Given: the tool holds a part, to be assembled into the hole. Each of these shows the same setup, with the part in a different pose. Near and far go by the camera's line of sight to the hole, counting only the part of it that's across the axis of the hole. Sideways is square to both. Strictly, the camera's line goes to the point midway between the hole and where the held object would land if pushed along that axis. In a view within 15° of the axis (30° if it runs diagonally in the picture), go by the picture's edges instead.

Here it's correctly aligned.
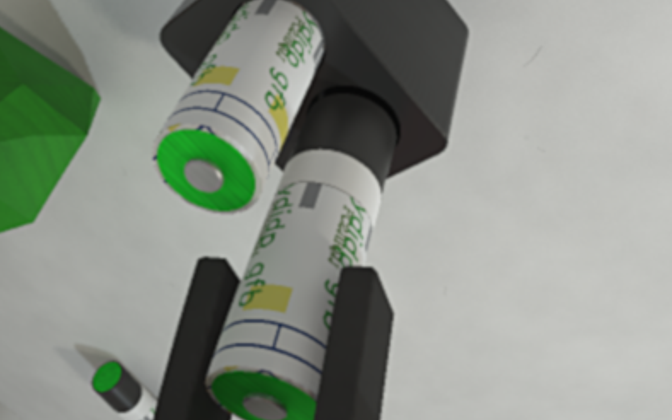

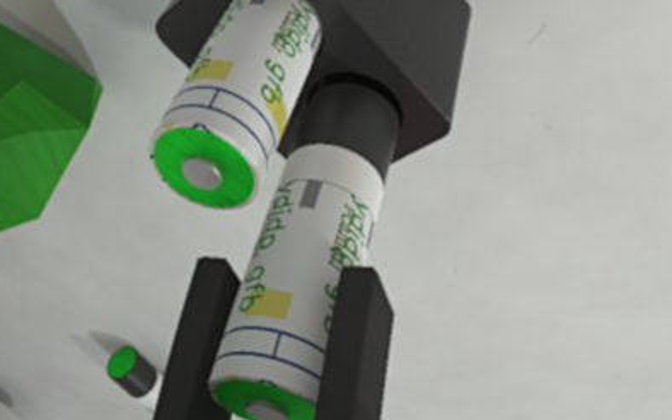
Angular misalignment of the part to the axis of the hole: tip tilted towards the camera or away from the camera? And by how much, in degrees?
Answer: 2° towards
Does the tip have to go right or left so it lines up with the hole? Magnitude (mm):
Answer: 0 mm
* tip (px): [353, 118]

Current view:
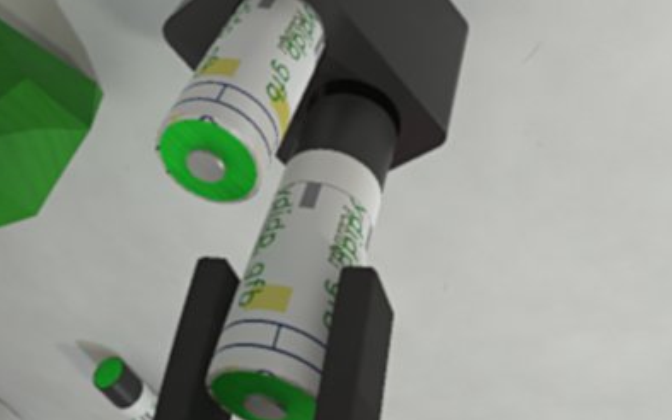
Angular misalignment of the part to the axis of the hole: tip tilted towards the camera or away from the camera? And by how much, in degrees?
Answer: 0°
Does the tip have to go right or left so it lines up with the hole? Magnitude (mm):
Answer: 0 mm
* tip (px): [351, 130]

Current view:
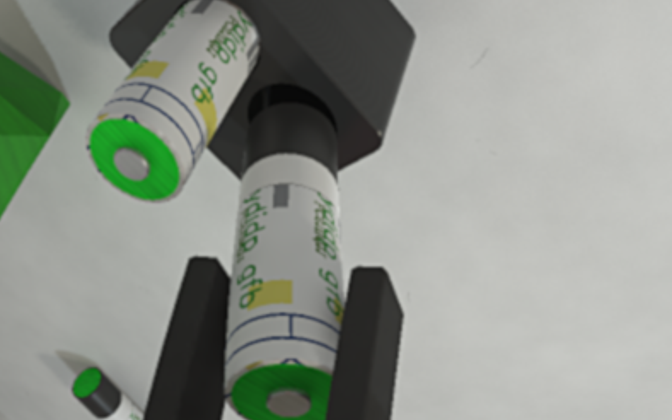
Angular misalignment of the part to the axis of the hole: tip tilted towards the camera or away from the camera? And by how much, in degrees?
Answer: 9° away
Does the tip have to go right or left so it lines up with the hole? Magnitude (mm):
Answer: 2 mm left
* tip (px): [291, 140]

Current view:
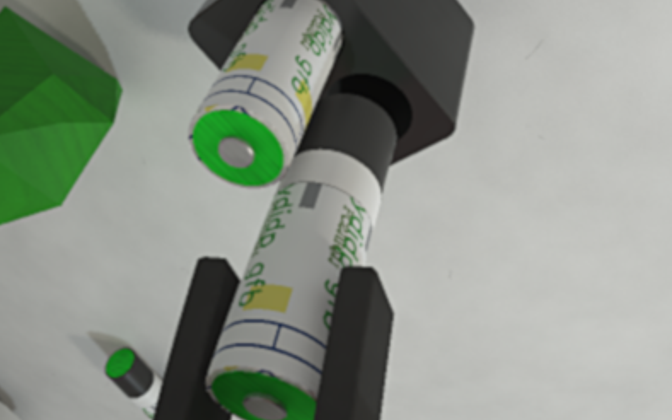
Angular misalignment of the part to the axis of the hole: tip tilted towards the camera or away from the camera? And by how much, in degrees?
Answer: 0°
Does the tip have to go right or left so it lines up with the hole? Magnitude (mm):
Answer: 2 mm right
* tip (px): [351, 130]

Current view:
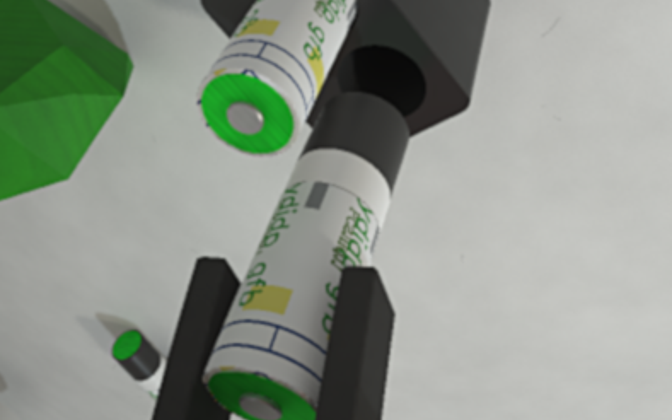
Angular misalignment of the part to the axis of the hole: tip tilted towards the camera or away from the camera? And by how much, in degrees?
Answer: 1° towards
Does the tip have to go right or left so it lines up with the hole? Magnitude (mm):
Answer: 0 mm
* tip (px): [364, 128]

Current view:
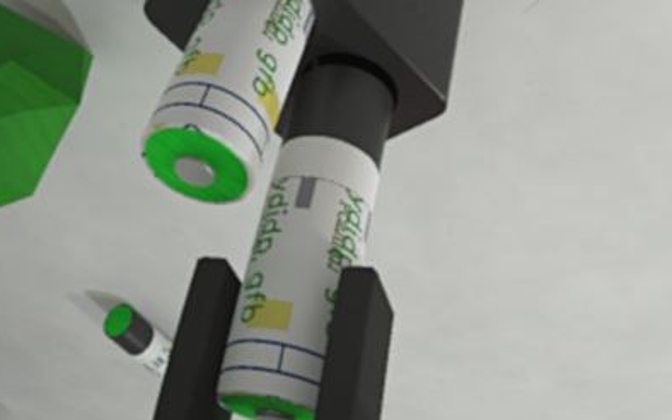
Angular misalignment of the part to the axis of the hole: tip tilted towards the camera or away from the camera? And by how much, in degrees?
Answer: 5° towards
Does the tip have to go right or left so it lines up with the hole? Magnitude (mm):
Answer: 0 mm
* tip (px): [345, 96]

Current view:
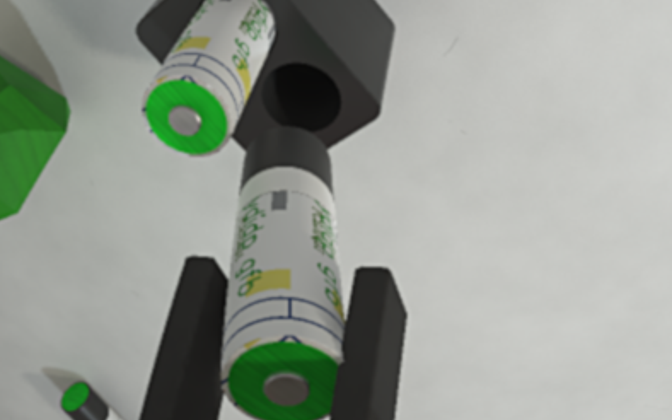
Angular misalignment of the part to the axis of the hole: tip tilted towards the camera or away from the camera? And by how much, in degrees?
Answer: 11° away
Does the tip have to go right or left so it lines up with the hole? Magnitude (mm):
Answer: 2 mm left
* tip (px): [287, 166]
